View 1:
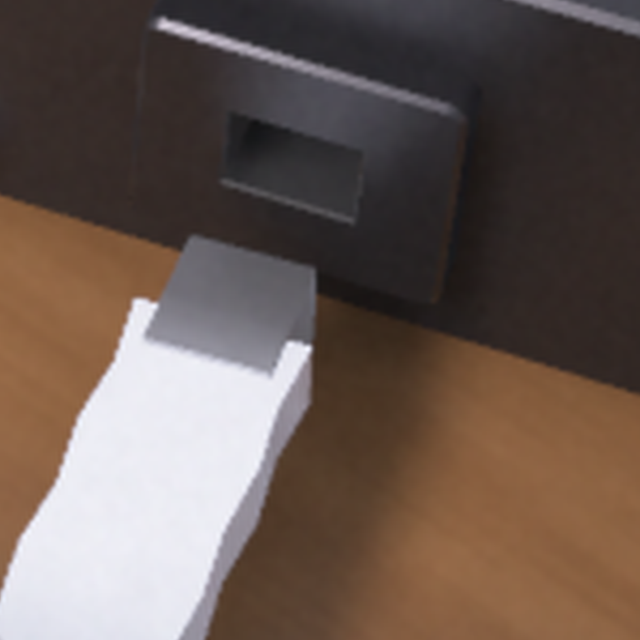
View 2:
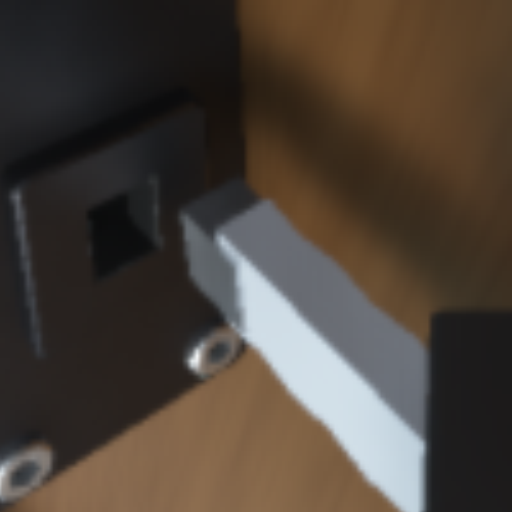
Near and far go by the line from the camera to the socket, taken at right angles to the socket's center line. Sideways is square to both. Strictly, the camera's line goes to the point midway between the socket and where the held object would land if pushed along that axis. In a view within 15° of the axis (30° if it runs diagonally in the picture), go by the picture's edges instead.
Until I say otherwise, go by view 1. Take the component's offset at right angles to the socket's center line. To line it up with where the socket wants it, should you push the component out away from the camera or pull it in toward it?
Pull in
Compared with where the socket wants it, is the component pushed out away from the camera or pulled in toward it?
Pushed out
